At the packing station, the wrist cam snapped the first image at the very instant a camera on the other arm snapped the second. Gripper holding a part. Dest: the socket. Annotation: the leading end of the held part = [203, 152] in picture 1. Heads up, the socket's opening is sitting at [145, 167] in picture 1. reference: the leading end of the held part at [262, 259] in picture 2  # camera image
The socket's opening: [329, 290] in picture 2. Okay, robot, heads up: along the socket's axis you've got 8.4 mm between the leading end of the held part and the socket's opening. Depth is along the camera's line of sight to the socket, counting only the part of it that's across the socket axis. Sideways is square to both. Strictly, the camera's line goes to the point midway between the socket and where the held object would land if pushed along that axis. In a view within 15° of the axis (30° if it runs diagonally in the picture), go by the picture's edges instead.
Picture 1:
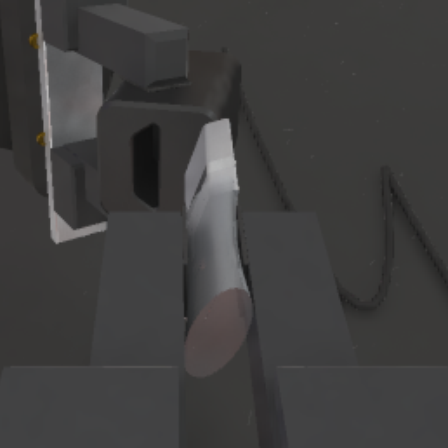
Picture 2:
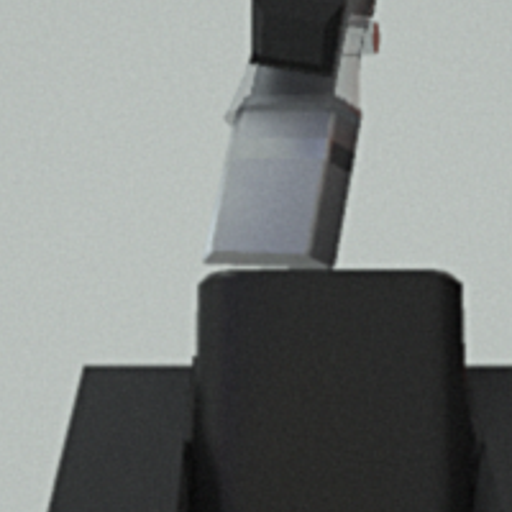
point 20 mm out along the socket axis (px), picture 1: [125, 202]
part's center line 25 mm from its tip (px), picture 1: [208, 220]
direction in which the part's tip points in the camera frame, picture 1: [0.01, -0.59, 0.81]
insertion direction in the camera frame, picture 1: [0.19, -0.42, 0.89]
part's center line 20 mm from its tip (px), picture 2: [285, 146]
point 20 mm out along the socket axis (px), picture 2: [328, 146]
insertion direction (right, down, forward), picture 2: [0.00, 0.98, -0.19]
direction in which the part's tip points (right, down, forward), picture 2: [-0.18, 0.91, -0.37]
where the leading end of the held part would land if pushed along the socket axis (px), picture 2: [262, 315]
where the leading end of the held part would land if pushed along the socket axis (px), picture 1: [208, 139]
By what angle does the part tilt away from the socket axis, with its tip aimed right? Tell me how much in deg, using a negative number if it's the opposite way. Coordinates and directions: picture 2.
-10
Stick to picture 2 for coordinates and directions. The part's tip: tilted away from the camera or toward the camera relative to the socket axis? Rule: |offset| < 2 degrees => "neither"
toward
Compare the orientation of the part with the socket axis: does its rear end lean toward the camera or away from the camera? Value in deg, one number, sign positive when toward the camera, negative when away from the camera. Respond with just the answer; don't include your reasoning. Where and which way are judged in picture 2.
-11
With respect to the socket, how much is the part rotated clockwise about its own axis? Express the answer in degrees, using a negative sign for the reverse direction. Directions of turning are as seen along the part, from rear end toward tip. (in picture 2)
17
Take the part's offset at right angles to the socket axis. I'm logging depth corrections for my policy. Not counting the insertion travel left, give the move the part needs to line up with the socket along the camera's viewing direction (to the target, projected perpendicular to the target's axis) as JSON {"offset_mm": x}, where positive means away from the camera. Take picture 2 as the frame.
{"offset_mm": -16}
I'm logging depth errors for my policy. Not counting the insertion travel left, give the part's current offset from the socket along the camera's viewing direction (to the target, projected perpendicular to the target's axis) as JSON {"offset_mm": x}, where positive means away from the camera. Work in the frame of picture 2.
{"offset_mm": 16}
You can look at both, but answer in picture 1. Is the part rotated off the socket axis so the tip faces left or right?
left
